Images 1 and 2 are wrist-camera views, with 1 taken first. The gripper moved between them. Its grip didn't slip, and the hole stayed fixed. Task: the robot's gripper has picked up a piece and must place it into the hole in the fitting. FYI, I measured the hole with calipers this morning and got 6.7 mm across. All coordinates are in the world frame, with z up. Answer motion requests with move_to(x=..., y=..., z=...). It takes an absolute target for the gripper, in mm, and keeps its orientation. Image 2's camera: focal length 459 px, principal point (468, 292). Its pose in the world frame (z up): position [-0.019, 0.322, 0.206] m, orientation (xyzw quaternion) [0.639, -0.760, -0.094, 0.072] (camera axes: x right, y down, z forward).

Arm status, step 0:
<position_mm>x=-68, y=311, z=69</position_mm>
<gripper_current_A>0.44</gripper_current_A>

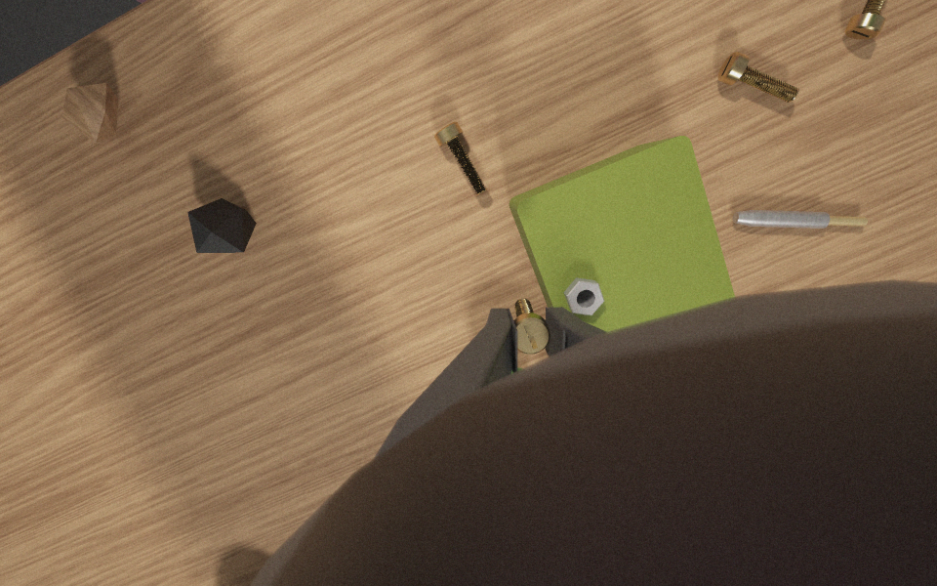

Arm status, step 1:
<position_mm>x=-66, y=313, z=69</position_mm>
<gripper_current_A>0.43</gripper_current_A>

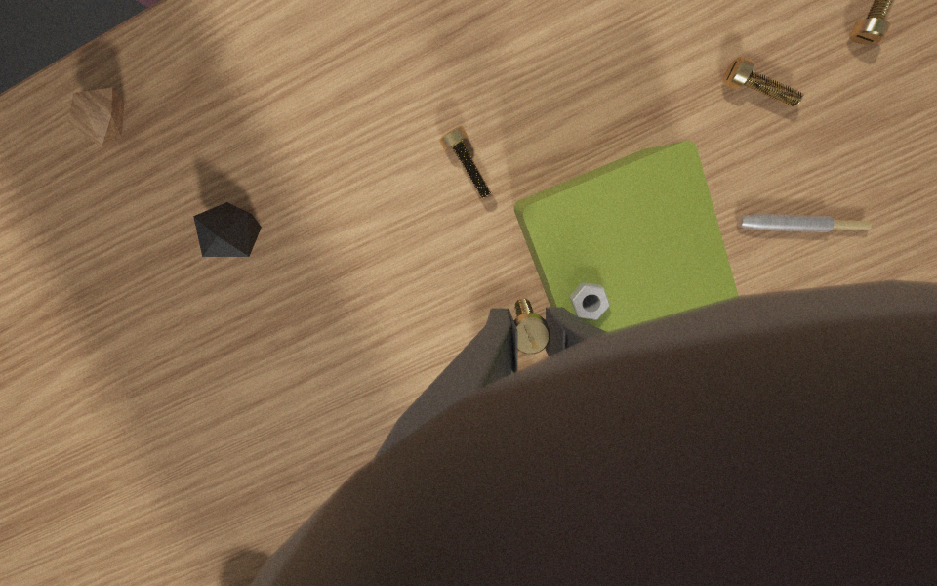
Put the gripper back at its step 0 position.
move_to(x=-68, y=311, z=69)
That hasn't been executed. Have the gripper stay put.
move_to(x=-66, y=313, z=69)
